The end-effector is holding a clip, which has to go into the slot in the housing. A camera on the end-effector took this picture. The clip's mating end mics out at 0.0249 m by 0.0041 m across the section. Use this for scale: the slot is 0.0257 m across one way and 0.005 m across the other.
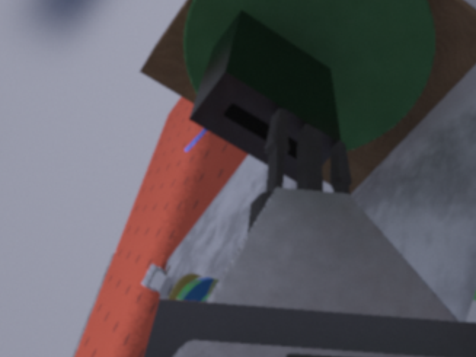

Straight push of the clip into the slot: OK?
No. Tilt the clip's back end 9.7 deg to the near side, pivoting on its leading end. Move the clip 11.8 mm left and 1.5 mm to the far side. Then slide it straight in.
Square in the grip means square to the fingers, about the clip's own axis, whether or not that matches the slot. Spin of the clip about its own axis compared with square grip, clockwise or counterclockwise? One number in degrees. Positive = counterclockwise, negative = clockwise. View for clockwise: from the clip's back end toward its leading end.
-28.7
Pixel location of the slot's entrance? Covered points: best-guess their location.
(266, 132)
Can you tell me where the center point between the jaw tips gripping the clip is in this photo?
(305, 234)
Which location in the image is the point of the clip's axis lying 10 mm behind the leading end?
(309, 157)
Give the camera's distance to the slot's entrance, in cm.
14.7 cm
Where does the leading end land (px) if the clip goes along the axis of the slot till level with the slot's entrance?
(309, 128)
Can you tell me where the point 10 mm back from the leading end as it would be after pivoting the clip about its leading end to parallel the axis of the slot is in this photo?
(310, 152)
